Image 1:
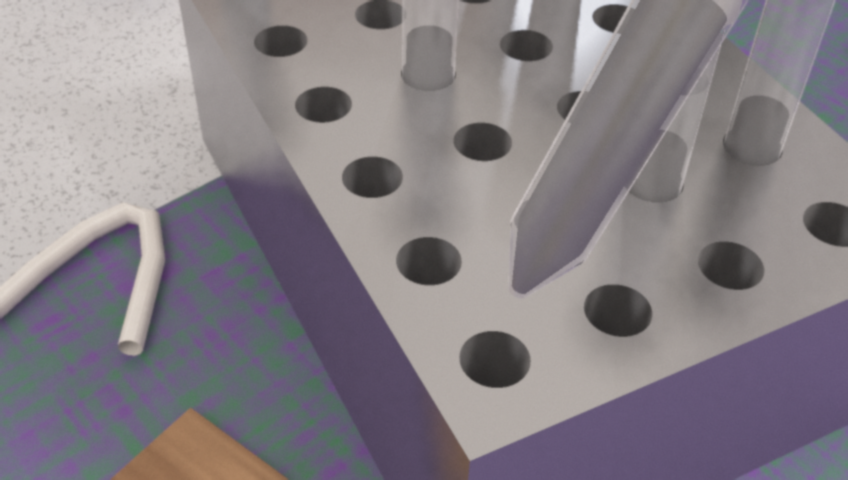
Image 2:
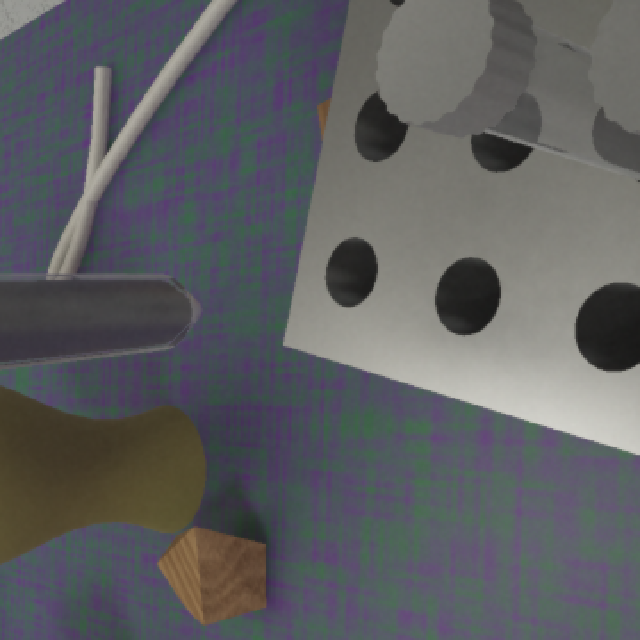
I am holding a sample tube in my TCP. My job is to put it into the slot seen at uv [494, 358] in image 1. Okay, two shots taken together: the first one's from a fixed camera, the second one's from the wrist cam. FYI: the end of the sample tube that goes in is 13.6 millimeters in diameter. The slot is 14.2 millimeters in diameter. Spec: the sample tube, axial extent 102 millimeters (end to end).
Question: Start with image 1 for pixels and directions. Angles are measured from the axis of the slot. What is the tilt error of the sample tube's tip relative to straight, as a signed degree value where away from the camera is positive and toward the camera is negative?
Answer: -11°
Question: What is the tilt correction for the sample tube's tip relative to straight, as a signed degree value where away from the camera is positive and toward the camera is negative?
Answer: +11°
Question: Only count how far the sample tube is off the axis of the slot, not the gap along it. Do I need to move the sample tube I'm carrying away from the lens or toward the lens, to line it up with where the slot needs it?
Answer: I need to move it away from the lens.
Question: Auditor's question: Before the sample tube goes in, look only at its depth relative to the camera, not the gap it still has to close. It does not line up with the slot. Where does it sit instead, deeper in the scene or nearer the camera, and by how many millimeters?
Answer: Nearer the camera, 12.0 mm
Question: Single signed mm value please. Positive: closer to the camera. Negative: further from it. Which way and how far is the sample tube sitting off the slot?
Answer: 12.0
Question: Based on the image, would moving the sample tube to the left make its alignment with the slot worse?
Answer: No
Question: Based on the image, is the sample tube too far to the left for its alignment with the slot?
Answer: No
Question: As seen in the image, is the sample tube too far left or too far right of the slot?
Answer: Too far right
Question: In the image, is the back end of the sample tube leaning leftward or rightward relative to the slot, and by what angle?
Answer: Rightward, 19°
